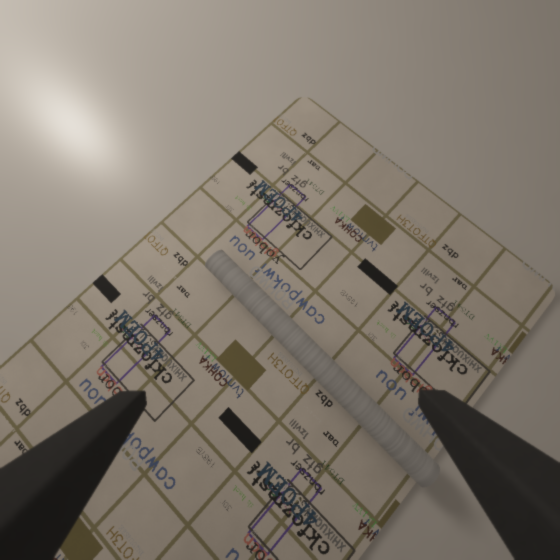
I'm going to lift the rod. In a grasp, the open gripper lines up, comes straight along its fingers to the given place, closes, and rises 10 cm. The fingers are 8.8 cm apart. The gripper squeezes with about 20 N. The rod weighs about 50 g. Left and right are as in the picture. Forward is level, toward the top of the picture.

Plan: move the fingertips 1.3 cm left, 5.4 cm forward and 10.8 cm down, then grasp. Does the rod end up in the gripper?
No.

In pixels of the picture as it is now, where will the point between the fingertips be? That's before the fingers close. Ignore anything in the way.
(263, 294)

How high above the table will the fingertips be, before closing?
1.7 cm
